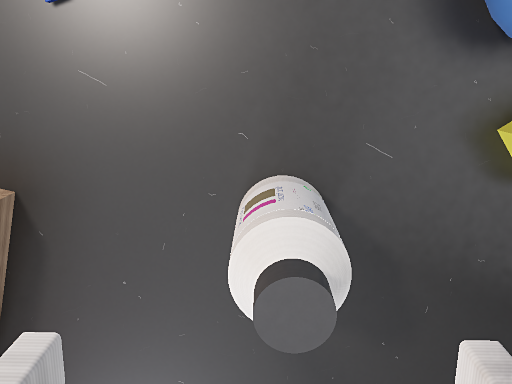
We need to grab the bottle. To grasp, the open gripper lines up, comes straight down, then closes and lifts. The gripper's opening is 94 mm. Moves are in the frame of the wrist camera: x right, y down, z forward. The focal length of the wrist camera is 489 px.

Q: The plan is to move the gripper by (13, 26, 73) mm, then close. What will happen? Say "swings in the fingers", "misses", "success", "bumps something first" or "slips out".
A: misses
